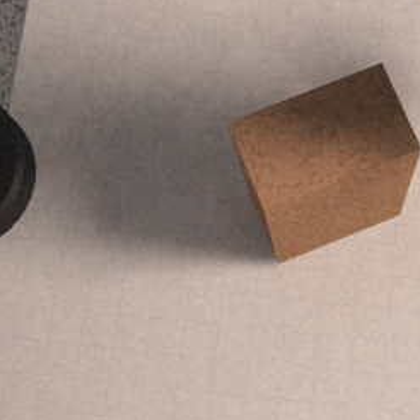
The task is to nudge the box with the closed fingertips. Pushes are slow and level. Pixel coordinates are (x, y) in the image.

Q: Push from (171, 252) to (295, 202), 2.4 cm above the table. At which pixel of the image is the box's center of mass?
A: (324, 174)

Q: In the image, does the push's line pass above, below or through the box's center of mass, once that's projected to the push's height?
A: Through it

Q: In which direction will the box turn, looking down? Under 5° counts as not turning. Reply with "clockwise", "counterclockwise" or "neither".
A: neither
